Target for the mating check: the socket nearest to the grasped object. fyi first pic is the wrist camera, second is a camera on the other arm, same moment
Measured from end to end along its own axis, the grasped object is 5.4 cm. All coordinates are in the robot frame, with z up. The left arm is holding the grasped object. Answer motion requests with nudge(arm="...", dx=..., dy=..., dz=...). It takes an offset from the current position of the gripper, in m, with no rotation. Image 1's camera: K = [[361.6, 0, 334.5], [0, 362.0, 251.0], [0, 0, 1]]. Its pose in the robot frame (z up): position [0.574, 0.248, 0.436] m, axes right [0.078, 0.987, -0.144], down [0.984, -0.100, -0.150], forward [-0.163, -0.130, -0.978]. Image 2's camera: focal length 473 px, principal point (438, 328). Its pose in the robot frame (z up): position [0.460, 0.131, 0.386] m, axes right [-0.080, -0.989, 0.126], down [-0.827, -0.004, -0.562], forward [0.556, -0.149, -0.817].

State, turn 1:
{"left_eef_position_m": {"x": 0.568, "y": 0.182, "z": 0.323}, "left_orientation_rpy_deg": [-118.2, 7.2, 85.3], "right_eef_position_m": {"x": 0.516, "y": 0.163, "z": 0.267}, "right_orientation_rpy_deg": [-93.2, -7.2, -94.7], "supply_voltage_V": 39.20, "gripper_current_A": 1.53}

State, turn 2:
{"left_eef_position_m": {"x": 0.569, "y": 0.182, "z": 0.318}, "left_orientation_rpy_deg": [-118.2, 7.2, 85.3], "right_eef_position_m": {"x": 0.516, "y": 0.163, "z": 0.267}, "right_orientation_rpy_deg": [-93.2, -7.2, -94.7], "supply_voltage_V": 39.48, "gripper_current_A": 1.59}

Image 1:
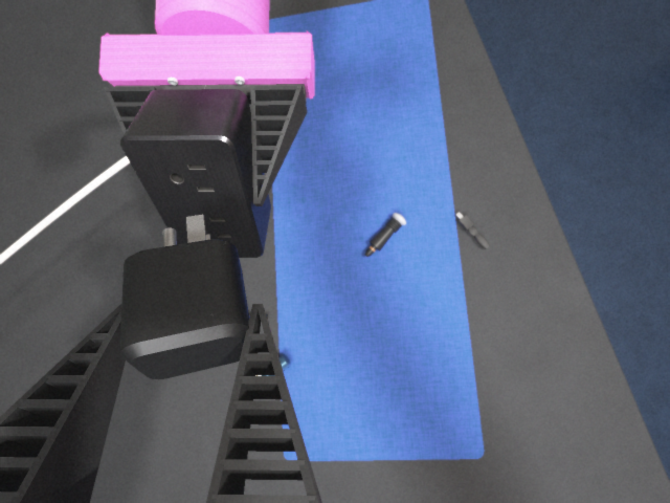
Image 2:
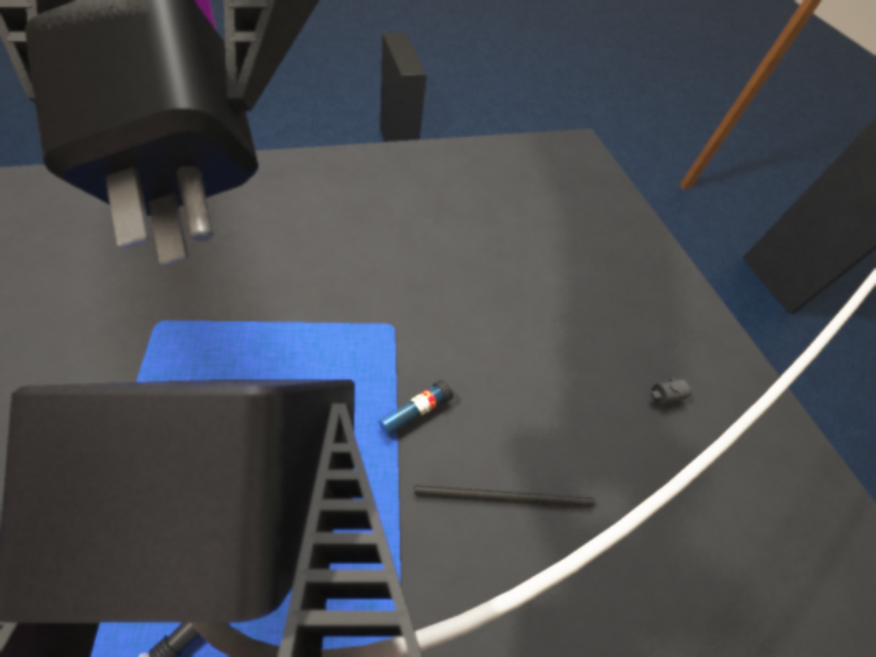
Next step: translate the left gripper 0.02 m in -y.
nudge(arm="left", dx=0.000, dy=-0.020, dz=0.000)
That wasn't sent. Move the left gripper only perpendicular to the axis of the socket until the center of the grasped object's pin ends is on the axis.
nudge(arm="left", dx=0.000, dy=-0.006, dz=0.001)
